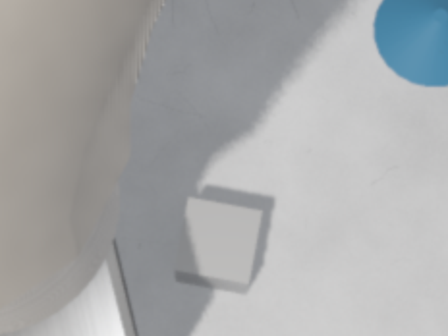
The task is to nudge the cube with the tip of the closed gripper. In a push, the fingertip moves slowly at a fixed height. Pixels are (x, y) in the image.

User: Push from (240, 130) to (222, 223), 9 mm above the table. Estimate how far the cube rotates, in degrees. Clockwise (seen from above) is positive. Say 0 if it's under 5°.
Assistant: 0
